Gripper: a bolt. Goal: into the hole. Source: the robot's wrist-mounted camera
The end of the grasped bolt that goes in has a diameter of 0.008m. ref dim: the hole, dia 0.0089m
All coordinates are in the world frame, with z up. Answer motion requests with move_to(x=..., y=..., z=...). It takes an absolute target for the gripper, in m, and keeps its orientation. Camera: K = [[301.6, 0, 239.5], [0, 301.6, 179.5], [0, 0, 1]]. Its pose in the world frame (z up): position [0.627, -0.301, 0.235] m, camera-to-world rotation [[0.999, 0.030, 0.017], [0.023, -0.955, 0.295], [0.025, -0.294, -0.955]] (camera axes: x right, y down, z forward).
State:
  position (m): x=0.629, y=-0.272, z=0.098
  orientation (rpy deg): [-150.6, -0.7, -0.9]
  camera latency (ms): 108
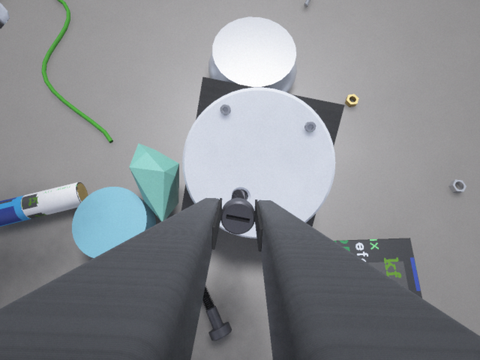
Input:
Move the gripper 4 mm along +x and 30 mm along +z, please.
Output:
move_to(x=0.633, y=-0.272, z=0.128)

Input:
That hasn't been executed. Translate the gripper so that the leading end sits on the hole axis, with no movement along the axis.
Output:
move_to(x=0.629, y=-0.277, z=0.095)
